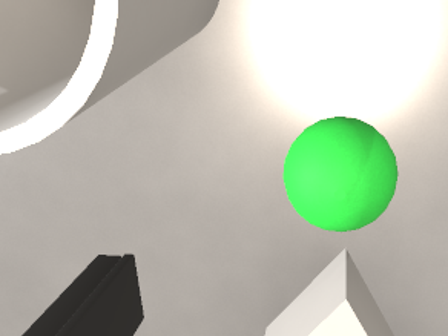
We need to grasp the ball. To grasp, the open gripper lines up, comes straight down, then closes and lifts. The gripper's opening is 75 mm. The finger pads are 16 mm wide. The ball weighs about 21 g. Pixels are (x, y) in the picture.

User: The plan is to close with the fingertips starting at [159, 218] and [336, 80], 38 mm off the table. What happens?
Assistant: The fingers miss it, and close on air.
